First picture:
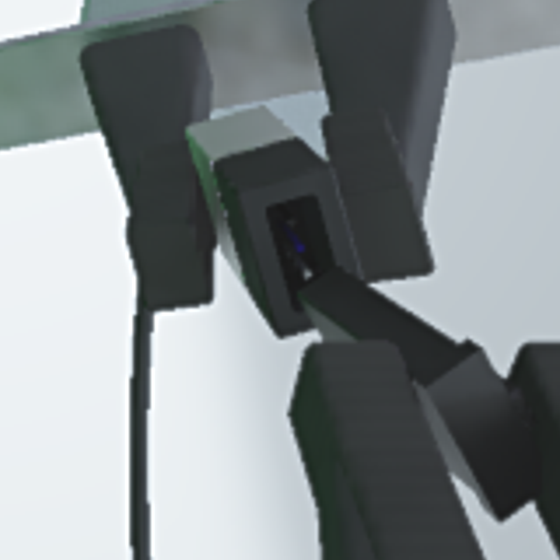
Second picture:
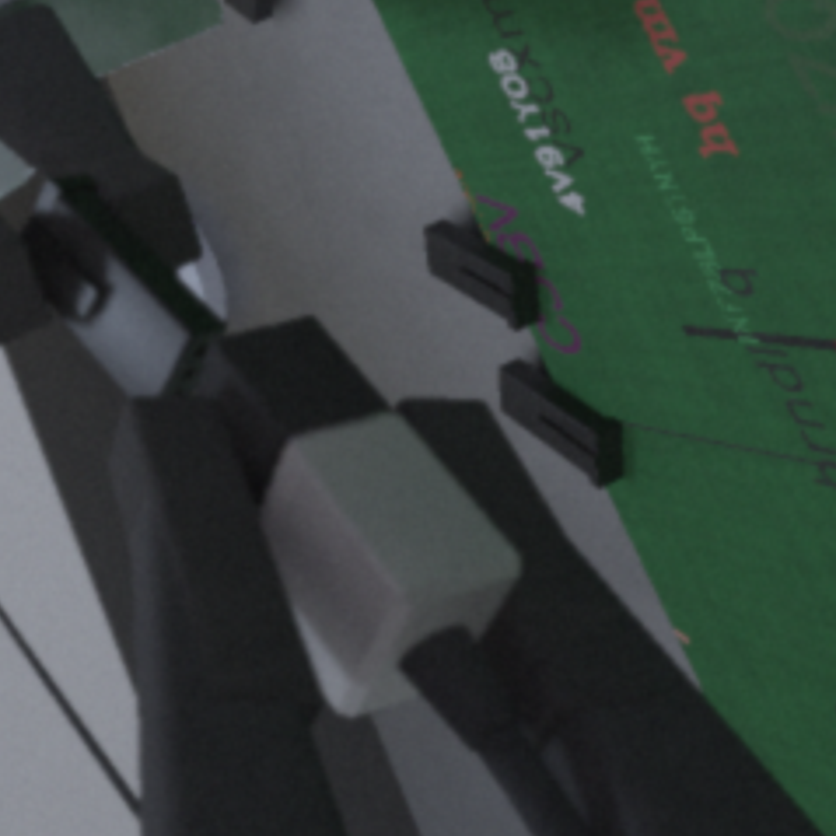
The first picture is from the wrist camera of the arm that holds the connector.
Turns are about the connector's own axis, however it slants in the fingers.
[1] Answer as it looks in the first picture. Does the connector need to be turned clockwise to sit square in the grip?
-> yes

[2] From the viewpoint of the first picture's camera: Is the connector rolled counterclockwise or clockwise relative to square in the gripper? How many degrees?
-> 30° counterclockwise

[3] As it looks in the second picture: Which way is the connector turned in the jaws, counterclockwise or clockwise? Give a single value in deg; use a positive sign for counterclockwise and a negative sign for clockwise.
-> -30

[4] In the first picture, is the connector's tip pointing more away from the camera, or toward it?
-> away

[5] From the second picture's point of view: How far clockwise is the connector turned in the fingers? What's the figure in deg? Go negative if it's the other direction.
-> 30
